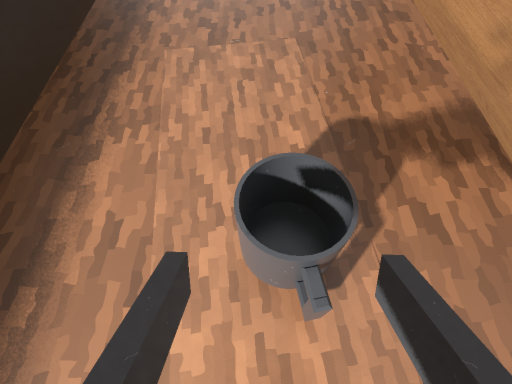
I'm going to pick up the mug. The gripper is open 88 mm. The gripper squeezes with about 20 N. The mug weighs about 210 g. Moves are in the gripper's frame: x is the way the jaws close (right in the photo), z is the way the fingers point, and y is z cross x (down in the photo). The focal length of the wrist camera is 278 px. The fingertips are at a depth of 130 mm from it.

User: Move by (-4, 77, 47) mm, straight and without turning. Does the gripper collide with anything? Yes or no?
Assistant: No

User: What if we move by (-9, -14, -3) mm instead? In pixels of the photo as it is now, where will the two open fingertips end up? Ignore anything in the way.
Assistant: (165, 248) and (364, 250)

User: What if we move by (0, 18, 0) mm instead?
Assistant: (192, 303) and (372, 306)

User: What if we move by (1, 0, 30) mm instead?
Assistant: (203, 241) and (358, 243)

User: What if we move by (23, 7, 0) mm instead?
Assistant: (237, 286) and (424, 289)
